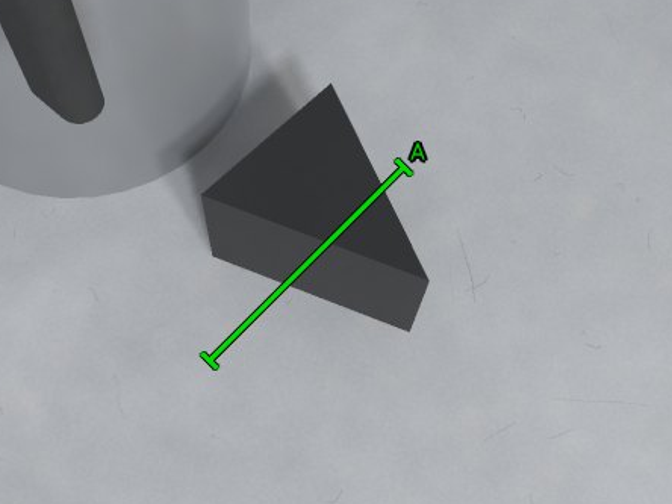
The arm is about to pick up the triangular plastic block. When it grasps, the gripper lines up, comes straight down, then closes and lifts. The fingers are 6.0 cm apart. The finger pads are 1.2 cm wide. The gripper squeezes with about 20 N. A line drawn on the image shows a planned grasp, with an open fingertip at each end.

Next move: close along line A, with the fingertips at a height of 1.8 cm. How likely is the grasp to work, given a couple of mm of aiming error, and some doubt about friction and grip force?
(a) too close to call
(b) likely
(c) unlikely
b
